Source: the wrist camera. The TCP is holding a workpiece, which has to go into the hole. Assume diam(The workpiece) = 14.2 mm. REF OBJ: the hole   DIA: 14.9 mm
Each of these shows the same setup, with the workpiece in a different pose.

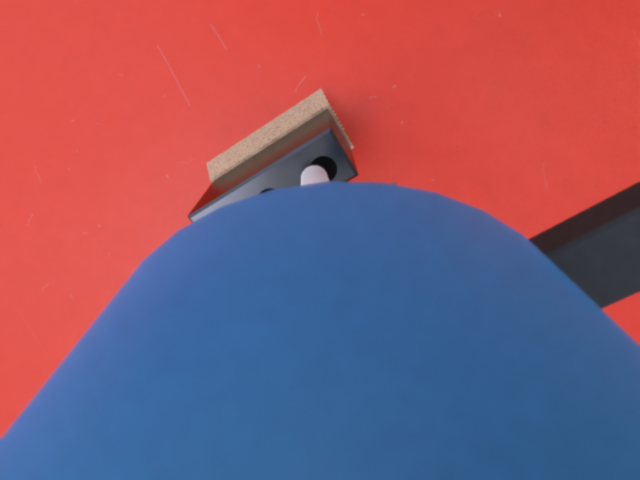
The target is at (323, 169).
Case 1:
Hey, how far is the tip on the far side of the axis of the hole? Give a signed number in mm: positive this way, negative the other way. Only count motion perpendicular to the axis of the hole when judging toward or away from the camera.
+3.4
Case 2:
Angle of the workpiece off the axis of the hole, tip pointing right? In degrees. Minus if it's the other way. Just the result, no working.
-3
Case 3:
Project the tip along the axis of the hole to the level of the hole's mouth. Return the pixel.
(314, 175)

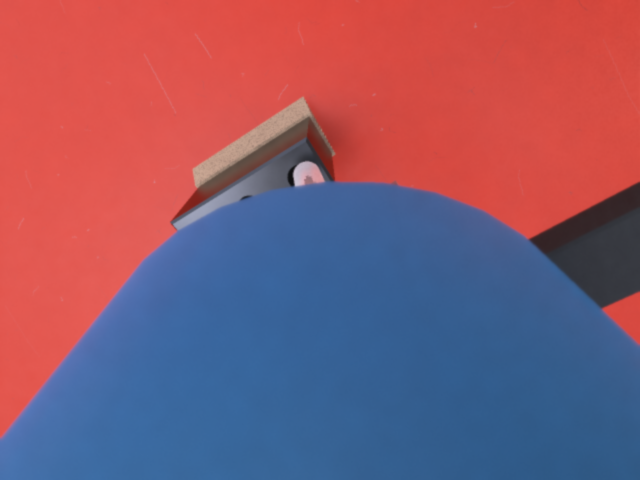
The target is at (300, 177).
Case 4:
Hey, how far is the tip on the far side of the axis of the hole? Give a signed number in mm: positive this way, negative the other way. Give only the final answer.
-4.9
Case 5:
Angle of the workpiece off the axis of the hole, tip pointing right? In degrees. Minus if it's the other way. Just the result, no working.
-5
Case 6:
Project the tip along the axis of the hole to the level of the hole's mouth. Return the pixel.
(307, 169)

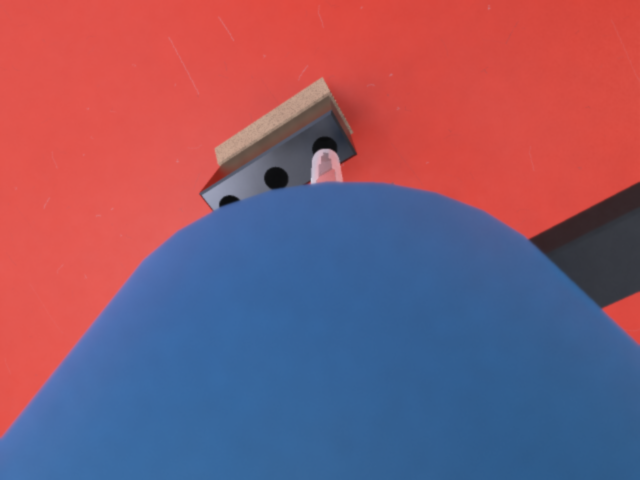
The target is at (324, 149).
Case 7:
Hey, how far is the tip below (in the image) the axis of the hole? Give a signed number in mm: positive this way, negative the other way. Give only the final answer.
0.0
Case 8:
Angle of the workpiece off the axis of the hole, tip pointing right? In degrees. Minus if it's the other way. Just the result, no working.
0
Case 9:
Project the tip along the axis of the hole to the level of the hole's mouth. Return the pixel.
(324, 149)

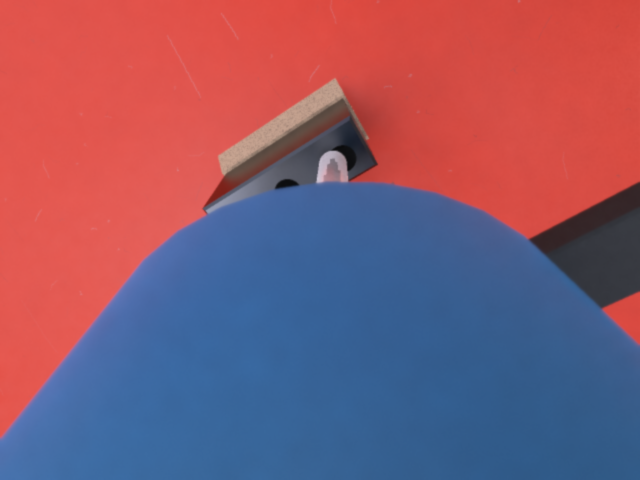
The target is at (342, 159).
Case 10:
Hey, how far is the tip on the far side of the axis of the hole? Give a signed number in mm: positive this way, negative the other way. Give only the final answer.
+1.1
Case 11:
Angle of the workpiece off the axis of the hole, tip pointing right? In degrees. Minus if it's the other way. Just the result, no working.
+2
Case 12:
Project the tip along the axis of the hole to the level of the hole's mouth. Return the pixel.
(332, 163)

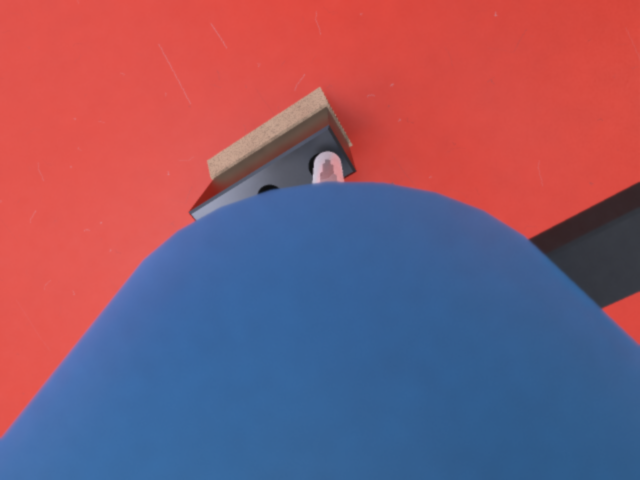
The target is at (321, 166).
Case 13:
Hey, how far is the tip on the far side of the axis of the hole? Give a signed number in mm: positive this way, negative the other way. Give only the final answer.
-3.2
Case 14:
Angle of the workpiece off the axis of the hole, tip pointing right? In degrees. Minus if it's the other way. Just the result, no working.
+1
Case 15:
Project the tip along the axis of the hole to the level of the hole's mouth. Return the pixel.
(327, 160)

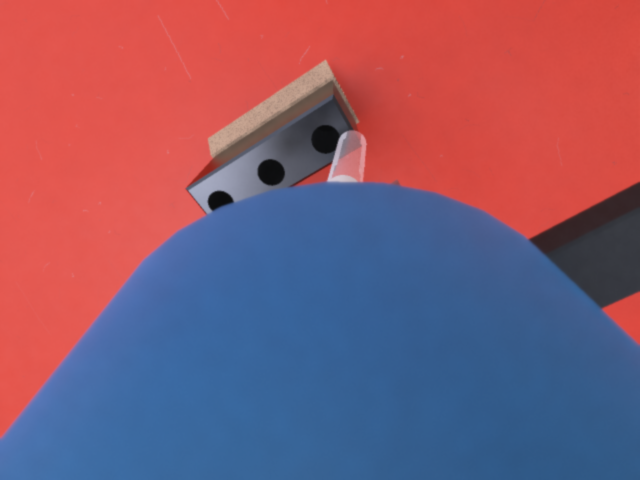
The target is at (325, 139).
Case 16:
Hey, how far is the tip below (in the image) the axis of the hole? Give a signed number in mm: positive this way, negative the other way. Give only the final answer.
+1.3
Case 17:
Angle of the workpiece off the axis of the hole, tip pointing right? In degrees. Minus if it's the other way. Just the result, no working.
+6
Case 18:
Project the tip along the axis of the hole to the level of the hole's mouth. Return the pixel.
(351, 142)

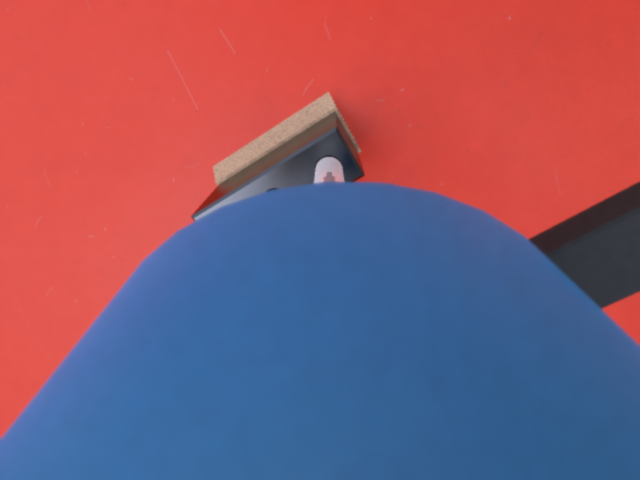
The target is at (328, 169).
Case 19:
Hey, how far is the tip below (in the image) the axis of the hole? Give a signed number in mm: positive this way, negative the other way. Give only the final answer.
+0.1
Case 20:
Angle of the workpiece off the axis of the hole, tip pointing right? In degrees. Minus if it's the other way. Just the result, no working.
0
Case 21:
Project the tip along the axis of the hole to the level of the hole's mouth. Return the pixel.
(329, 169)

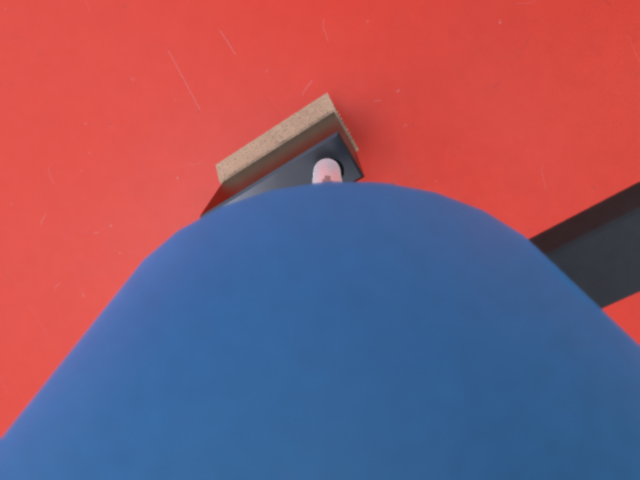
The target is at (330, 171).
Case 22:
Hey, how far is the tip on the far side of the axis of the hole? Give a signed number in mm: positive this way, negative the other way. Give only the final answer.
-4.0
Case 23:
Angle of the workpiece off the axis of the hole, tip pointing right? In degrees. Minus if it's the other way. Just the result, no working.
0
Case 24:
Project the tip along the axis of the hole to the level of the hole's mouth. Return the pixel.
(326, 164)
